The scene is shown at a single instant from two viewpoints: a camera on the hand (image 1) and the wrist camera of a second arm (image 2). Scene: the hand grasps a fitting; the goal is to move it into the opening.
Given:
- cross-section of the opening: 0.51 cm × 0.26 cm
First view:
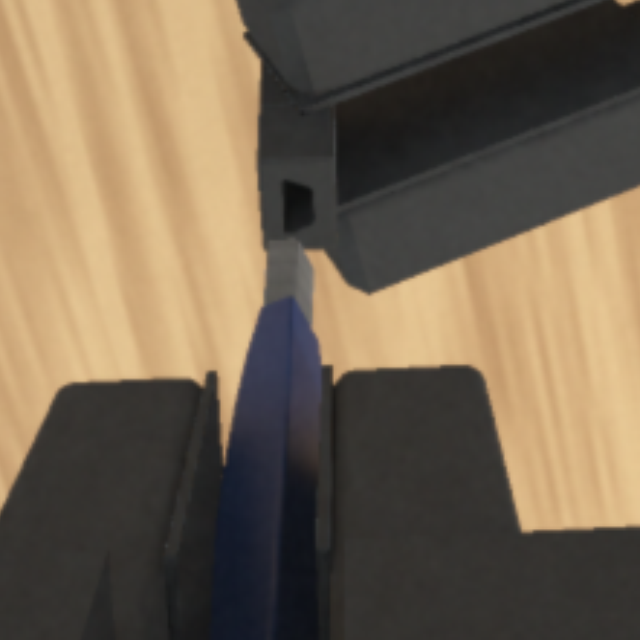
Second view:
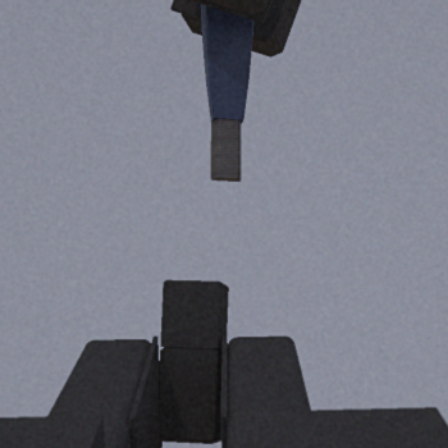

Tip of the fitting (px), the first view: (293, 259)
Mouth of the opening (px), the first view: (297, 206)
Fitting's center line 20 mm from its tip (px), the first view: (284, 416)
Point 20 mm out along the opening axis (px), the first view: (297, 334)
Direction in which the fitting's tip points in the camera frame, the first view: [-0.01, -0.58, 0.81]
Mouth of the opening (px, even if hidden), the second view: (196, 282)
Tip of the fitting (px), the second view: (227, 179)
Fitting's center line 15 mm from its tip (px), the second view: (227, 82)
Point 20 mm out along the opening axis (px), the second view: (202, 151)
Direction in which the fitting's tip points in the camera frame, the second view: [0.00, 1.00, -0.08]
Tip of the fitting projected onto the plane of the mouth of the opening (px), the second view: (222, 283)
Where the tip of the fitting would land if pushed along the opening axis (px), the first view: (294, 163)
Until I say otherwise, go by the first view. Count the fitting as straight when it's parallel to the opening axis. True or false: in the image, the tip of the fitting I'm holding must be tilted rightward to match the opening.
False
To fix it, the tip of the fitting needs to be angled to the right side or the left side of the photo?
It needs to be angled to the left side.
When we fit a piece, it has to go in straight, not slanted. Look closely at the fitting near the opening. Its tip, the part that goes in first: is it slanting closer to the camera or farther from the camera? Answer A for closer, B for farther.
A
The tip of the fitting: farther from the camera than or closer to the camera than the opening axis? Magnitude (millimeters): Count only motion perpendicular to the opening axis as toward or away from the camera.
4.0 mm closer
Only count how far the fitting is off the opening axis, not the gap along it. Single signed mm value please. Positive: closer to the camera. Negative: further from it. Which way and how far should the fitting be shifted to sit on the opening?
-4.0
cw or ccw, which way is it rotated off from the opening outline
ccw
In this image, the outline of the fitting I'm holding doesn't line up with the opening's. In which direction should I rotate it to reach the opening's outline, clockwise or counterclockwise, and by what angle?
Clockwise, 22°.
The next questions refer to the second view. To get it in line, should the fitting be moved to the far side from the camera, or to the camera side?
To the far side from the camera, 0.8 mm.
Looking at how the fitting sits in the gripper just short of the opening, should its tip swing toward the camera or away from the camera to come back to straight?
Its tip should swing 2° away from the camera.
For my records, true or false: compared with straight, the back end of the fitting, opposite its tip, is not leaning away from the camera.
False
